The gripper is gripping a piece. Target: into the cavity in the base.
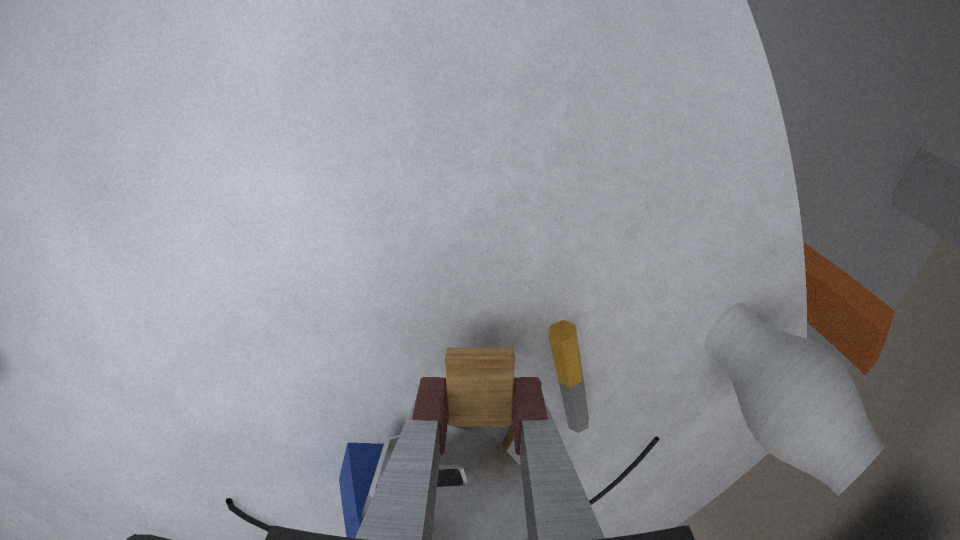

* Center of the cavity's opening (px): (436, 475)
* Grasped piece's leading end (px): (480, 421)
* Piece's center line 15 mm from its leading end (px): (480, 387)
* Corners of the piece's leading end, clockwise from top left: (451, 416), (508, 416), (509, 426), (450, 426)
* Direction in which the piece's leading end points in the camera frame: [0.00, 0.94, 0.33]
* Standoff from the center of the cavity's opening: 38 mm
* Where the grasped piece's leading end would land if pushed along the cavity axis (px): (447, 478)
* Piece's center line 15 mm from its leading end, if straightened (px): (495, 392)
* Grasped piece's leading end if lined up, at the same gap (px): (467, 418)
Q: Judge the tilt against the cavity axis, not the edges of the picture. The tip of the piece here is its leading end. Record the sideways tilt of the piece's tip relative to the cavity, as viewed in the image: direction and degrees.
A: Right, 21°
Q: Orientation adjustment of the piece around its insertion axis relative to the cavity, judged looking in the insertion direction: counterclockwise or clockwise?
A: counterclockwise
